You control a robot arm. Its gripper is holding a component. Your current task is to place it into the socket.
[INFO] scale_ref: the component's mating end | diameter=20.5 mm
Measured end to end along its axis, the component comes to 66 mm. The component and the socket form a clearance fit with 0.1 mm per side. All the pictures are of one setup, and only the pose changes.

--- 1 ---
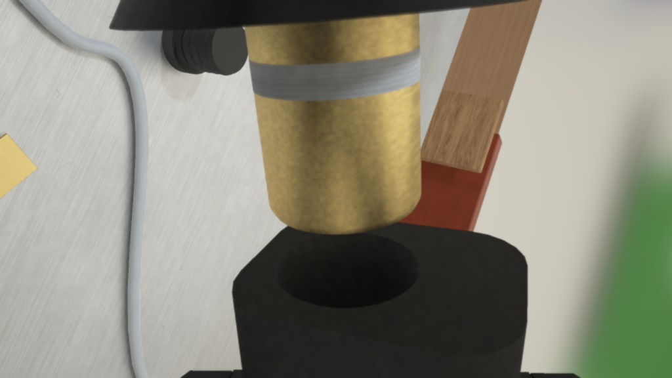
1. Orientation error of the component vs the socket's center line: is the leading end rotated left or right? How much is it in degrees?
right, 2°
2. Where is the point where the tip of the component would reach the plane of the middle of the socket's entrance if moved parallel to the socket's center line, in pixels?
(346, 265)
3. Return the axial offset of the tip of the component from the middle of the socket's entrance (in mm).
10 mm

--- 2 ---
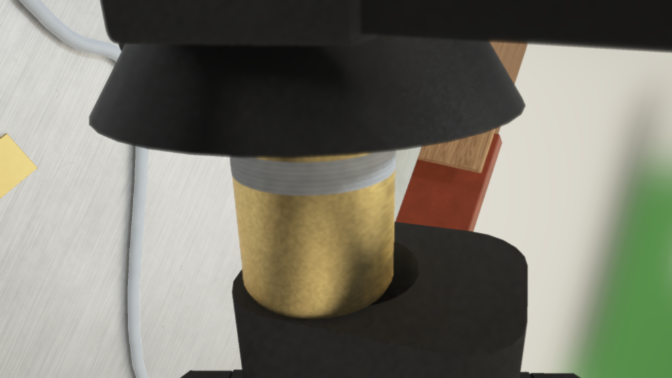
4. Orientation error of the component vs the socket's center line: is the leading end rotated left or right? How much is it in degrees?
0°
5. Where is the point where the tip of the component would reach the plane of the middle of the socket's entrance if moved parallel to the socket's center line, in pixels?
(318, 277)
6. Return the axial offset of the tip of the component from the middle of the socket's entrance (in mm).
0 mm

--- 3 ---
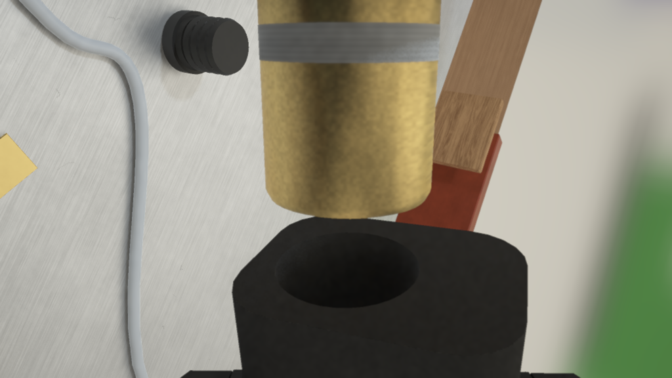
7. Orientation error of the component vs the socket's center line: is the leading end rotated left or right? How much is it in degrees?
left, 2°
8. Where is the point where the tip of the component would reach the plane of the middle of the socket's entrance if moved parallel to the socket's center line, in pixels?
(350, 281)
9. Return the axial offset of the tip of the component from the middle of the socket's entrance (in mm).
13 mm
